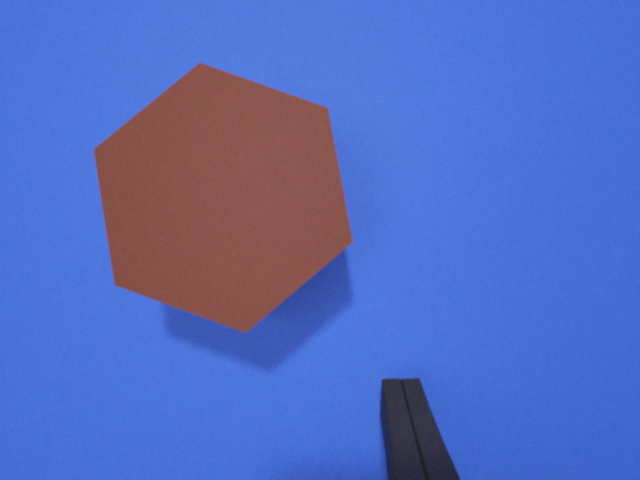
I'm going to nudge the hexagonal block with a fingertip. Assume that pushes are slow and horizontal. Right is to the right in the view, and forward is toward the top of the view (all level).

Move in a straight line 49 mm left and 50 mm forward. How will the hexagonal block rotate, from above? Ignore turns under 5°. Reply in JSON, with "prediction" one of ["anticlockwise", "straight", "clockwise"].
{"prediction": "clockwise"}

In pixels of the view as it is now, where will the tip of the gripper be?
(227, 222)

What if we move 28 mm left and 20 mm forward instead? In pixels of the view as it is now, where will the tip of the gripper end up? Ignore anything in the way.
(299, 324)

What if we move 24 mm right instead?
(483, 395)

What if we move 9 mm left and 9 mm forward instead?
(368, 364)
